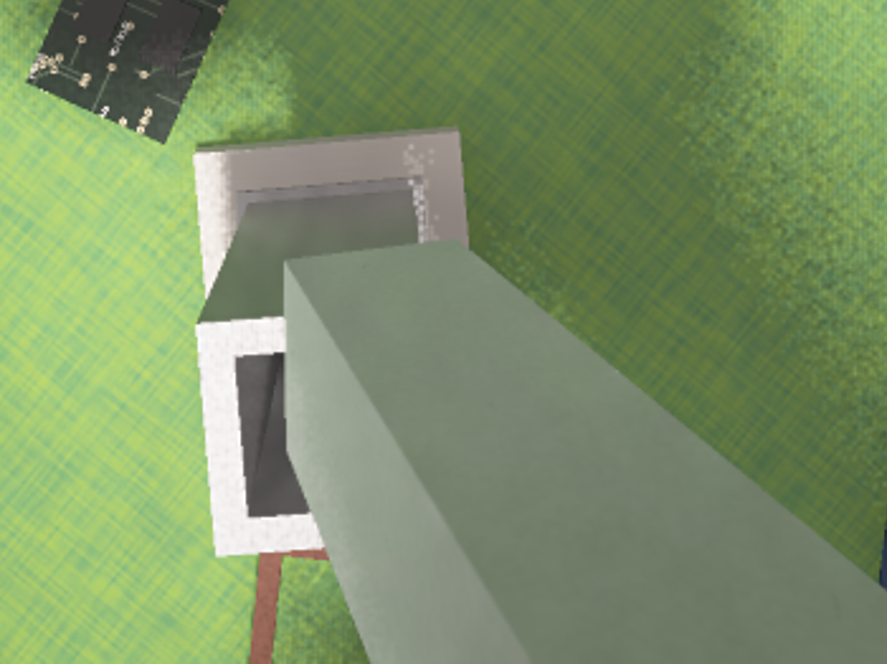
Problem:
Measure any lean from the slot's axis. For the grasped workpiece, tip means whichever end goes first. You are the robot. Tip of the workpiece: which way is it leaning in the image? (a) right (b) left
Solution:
b
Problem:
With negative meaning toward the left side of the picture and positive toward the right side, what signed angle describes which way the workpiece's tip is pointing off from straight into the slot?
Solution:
-18°
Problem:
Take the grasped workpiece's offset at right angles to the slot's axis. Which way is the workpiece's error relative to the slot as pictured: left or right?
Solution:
Right
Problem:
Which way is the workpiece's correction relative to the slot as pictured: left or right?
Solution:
Left
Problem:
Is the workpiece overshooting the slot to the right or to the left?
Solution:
right
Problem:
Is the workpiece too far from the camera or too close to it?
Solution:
Too close to the camera, by 20.1 mm.
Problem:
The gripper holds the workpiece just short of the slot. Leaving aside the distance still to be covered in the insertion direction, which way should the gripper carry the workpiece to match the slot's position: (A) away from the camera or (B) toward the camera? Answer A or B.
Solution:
A
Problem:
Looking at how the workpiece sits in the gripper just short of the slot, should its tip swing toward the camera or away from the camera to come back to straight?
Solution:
Its tip should swing 3° toward the camera.
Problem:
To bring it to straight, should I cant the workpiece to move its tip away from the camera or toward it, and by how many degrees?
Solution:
Tip toward the camera, 3°
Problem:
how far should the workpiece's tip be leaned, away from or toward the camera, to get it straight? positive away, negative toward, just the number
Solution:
-3°
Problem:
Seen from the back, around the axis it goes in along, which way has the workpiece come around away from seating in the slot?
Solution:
Clockwise
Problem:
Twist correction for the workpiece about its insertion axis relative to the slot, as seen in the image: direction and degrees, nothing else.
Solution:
counterclockwise 4°
